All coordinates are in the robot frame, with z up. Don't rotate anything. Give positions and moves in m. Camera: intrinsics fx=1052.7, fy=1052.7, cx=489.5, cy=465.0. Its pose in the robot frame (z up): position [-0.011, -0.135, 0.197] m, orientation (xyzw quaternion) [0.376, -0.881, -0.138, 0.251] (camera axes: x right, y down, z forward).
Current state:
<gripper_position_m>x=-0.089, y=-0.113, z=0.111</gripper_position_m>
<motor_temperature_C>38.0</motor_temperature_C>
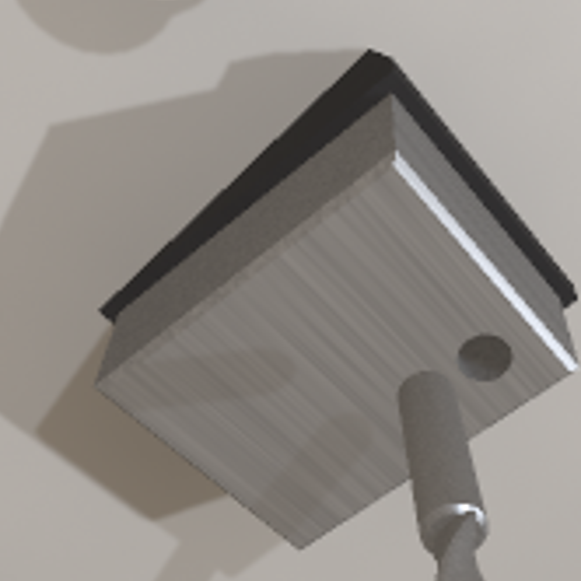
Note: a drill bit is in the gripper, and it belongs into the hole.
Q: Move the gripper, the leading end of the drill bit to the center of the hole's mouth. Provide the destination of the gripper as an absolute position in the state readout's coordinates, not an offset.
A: x=-0.097, y=-0.123, z=0.101
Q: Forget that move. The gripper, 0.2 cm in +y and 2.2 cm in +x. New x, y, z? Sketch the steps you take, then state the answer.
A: Now at x=-0.089, y=-0.113, z=0.111
Move by x=0.022, y=0.002, z=0.000
x: -0.089 + 0.022 = -0.067
y: -0.113 + 0.002 = -0.111
z: 0.111 + 0.000 = 0.111
So: x=-0.067, y=-0.111, z=0.111
